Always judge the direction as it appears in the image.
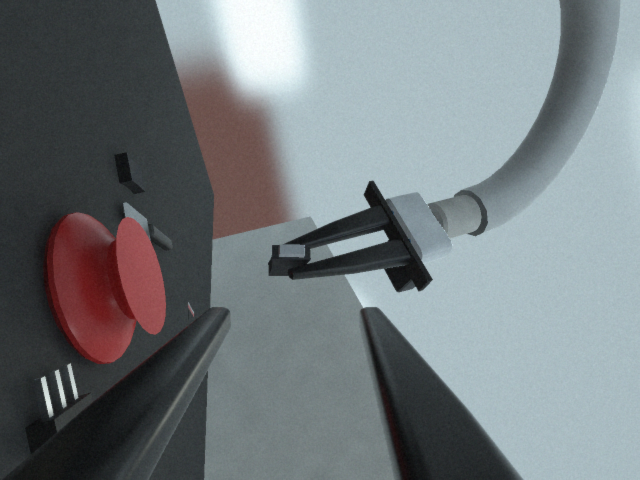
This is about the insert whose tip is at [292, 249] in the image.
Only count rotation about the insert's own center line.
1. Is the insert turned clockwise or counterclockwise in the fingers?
Clockwise

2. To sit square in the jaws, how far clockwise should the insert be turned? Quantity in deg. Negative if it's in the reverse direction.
-17
